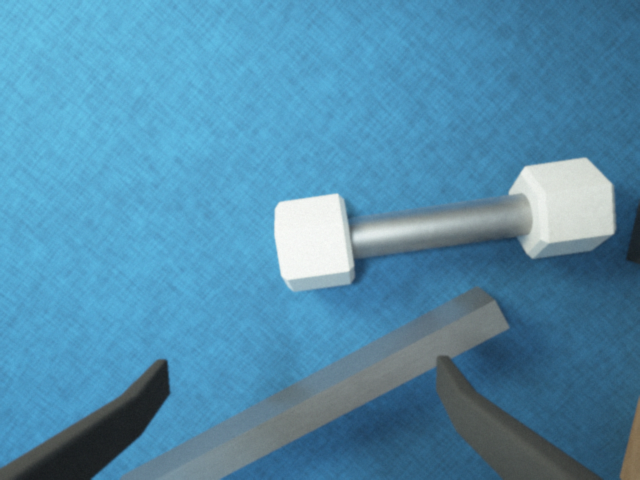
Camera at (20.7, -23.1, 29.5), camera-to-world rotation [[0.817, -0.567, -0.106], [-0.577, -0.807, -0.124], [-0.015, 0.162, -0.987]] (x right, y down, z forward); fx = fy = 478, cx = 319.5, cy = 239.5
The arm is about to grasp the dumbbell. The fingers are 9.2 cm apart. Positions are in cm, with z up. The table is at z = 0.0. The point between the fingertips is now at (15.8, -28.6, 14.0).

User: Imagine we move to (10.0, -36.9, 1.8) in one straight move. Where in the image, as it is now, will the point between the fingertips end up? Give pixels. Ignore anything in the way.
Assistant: (314, 440)

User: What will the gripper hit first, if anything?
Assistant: The steel bar

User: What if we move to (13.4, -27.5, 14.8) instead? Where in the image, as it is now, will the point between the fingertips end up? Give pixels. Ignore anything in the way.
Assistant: (225, 399)
